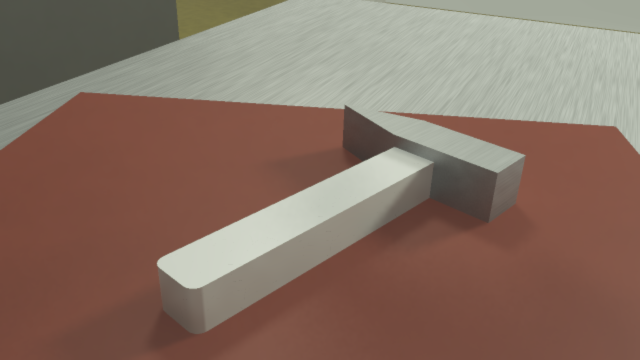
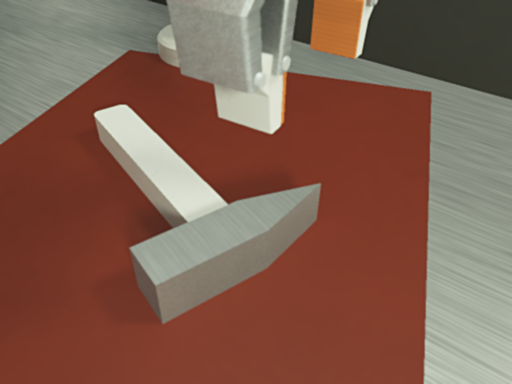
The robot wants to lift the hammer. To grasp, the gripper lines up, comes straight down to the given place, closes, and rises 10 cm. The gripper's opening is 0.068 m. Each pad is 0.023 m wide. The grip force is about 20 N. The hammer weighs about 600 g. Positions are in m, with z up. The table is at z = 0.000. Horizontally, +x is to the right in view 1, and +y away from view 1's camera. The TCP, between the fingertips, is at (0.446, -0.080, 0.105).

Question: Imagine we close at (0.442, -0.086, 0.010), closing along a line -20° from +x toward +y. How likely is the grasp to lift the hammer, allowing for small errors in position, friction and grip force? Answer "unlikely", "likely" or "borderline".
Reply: unlikely
